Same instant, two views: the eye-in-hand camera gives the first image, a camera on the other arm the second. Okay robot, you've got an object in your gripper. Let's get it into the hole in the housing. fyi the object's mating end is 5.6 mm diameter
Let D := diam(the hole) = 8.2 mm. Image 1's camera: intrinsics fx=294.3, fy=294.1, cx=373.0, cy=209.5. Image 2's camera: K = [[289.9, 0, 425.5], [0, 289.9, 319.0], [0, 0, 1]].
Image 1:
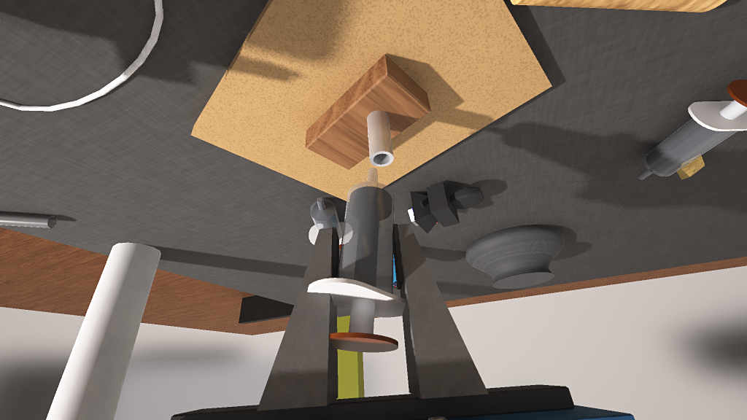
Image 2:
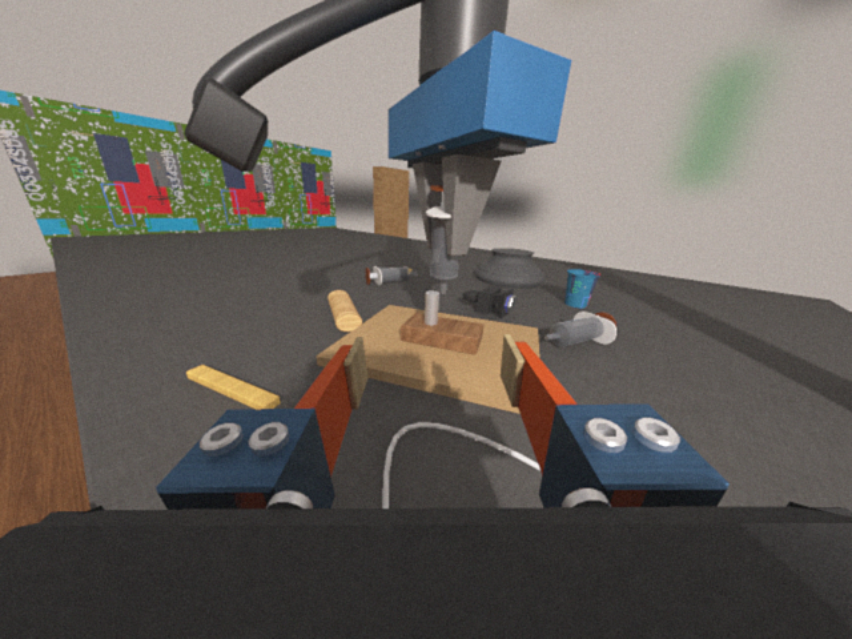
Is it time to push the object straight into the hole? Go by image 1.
No. Swing the object's rear end 6.2° right and 5.5° to the far side, pivoting on its tip. Move the object 4.7 mm right and 7.7 mm to the near side. Then slide it straight in.
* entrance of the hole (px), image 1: (381, 159)
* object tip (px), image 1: (373, 170)
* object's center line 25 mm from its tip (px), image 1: (370, 211)
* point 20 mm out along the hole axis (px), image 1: (385, 194)
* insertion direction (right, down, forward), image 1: [-0.06, -0.87, 0.49]
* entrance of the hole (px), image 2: (432, 293)
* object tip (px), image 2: (443, 293)
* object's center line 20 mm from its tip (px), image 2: (444, 270)
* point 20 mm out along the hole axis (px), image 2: (433, 269)
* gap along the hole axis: 0.5 mm
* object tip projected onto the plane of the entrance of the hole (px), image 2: (443, 293)
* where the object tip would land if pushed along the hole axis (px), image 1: (373, 169)

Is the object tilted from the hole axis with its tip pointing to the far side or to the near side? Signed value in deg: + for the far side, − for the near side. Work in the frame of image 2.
8.3

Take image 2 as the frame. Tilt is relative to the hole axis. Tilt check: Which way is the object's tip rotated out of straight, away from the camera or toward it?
The tip is rotated 8.3° away from the camera.
